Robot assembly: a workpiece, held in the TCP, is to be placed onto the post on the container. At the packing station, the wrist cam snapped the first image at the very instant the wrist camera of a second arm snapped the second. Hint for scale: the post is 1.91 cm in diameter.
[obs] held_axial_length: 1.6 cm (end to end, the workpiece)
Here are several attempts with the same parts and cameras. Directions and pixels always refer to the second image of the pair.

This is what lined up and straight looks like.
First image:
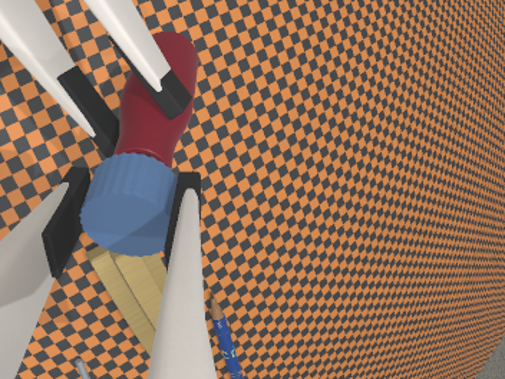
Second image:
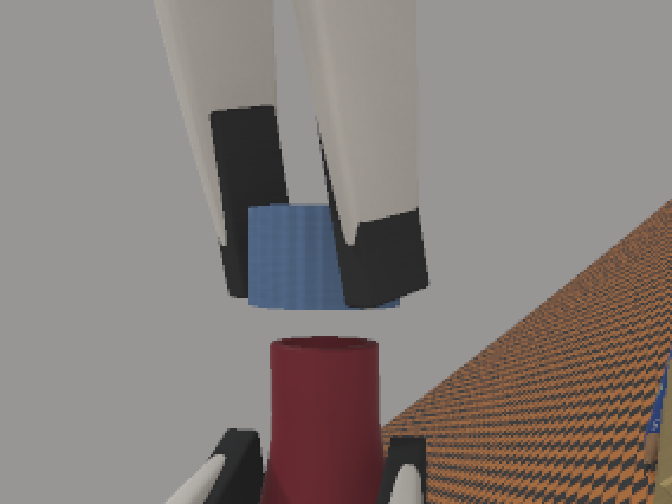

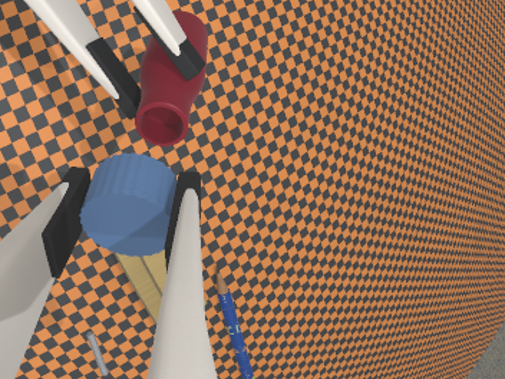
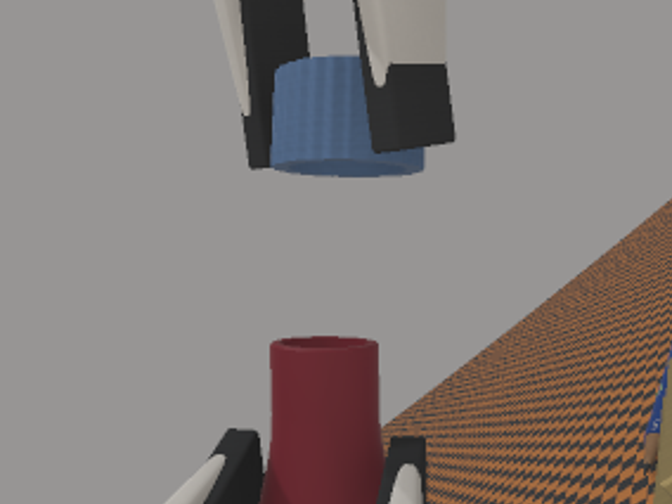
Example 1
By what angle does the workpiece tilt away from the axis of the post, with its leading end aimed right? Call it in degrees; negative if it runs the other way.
-0.4
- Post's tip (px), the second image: (324, 342)

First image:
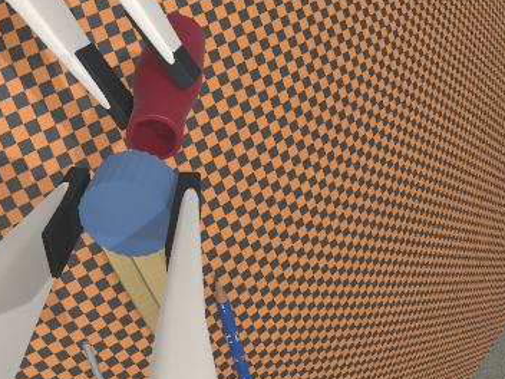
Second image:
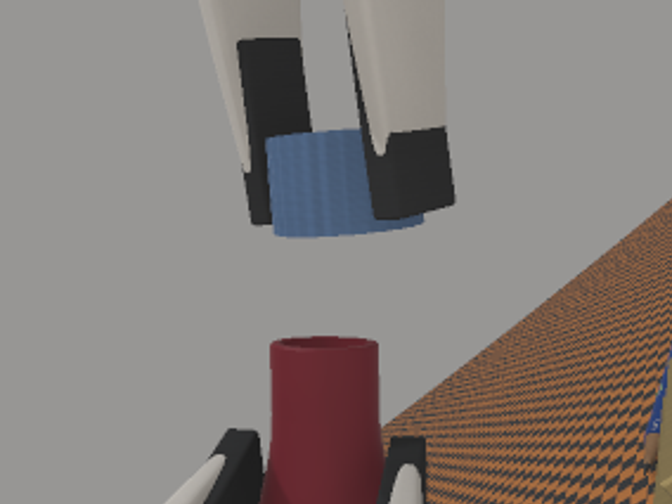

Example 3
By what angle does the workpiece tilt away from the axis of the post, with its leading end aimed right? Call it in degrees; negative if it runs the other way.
5.3
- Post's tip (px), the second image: (324, 342)
